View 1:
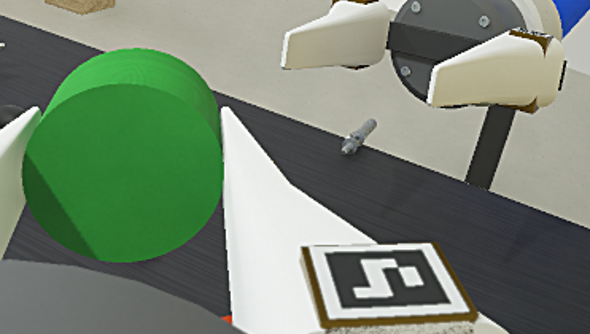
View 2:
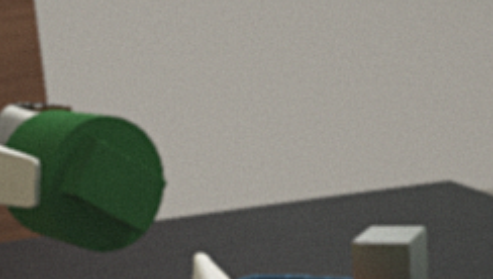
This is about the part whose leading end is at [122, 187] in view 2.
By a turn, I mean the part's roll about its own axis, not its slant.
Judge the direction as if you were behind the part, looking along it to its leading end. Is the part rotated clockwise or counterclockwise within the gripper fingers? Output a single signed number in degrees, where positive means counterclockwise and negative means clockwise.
26

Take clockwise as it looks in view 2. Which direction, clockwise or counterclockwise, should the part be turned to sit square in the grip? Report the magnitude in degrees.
Counterclockwise, 26°
